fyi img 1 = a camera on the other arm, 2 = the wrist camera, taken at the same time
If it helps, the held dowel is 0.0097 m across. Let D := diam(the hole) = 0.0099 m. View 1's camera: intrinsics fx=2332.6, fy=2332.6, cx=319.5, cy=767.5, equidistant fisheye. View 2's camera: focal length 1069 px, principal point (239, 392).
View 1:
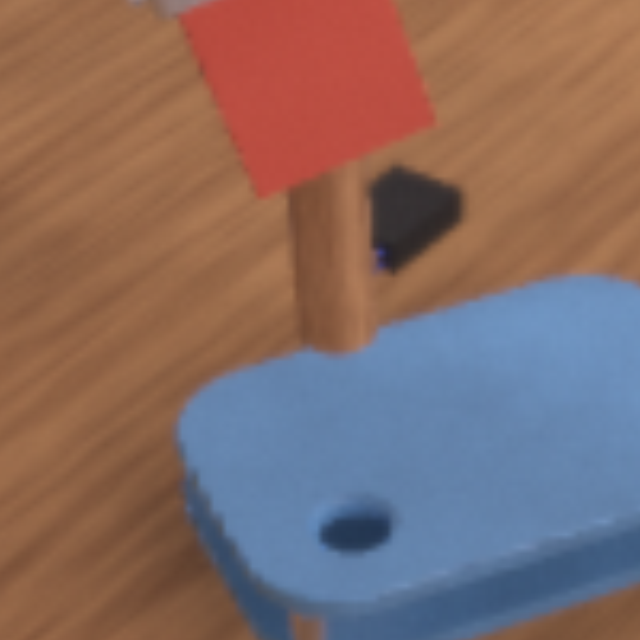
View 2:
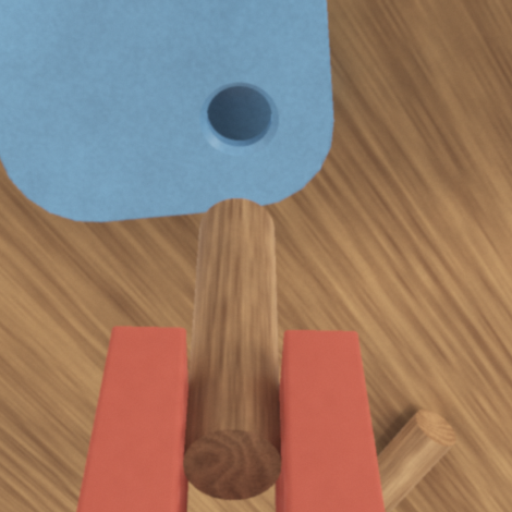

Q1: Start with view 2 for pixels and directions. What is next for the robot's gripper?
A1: It's lined up and straight, so guide it straight in.
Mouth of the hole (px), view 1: (353, 522)
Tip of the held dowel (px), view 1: (338, 330)
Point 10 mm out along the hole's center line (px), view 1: (348, 464)
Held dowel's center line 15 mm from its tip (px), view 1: (330, 230)
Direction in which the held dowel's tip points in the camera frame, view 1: [0.07, 0.67, 0.74]
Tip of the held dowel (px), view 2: (237, 231)
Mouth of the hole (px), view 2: (239, 120)
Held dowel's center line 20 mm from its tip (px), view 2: (235, 323)
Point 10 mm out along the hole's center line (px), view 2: (238, 151)
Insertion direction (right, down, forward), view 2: [0.01, -0.65, 0.76]
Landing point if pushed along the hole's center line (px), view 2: (239, 120)
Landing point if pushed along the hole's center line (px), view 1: (352, 522)

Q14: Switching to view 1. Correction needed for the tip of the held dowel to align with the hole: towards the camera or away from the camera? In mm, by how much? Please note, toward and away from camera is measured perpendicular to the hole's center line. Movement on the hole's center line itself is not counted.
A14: 0.0 mm

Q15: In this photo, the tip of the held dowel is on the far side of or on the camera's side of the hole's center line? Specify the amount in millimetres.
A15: 0.0 mm
